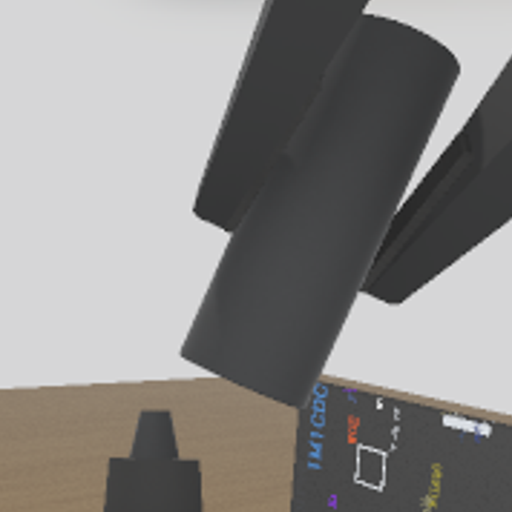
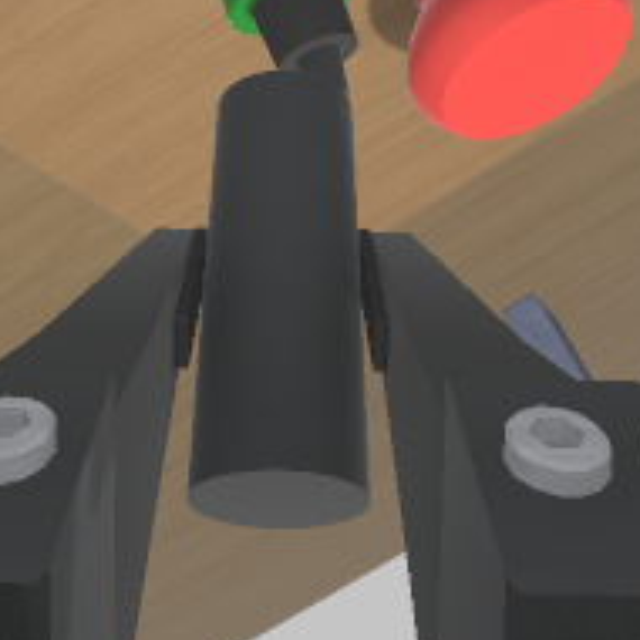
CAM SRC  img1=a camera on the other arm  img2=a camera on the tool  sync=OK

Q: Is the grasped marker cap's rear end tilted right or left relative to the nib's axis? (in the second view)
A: Left
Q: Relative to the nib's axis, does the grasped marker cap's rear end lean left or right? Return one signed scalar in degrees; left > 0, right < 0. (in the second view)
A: 17
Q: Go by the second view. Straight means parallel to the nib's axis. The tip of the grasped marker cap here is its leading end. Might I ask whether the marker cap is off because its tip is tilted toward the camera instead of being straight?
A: No
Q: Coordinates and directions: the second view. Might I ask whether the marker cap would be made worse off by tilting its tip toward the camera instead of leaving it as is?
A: No
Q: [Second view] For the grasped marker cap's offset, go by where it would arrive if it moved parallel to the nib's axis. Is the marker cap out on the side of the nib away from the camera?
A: No
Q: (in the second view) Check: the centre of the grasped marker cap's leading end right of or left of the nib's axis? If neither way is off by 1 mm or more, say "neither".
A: Left
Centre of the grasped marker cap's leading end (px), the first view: (240, 381)
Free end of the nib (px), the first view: (155, 410)
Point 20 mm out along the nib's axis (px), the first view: (158, 281)
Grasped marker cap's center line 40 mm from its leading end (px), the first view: (361, 115)
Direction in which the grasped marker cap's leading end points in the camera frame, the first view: [-0.40, 0.91, 0.09]
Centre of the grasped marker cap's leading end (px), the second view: (284, 110)
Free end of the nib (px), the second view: (335, 96)
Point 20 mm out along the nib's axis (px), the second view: (385, 218)
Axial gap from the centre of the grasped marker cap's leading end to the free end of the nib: 4 mm
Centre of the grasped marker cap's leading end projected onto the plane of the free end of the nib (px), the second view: (275, 86)
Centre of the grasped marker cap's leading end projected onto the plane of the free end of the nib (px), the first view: (240, 410)
